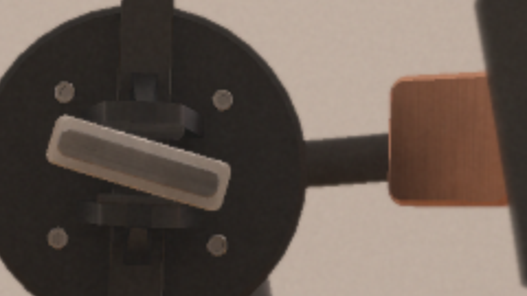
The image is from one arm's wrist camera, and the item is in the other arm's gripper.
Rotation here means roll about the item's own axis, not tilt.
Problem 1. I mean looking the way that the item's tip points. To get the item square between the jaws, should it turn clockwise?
yes
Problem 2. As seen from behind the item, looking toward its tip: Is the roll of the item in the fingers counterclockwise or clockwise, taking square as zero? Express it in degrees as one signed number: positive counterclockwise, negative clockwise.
14.1
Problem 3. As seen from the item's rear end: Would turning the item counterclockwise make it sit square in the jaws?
no
